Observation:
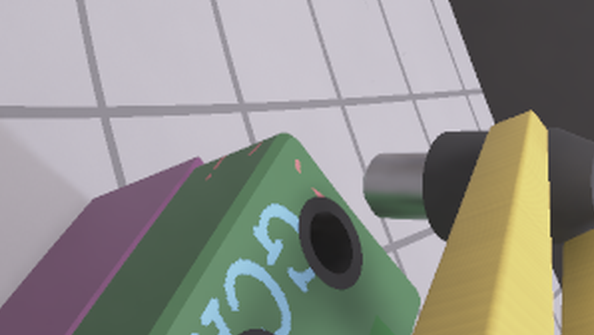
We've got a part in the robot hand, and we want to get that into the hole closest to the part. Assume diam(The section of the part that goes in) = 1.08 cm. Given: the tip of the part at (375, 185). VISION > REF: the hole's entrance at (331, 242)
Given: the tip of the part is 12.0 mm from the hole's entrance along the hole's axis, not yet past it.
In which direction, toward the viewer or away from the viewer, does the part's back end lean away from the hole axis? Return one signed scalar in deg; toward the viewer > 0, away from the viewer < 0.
3
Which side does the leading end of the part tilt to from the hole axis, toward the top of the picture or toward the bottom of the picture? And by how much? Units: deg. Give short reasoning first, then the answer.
Leading end at (375, 185)
30 mm back along its center line: (547, 186)
If it were straight, that would be at (536, 124)
The difference has a component of 61.4 px toward the bottom of the picture
At about 6.68 px/mm, that's 61.4 / 6.68 = 9.2 mm
Its back end leans asin(9.2 / 30) = 18° that way, so its leading end points toward the top of the picture
Answer: 18° up
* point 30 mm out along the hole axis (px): (482, 192)
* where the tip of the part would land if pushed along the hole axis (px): (320, 204)
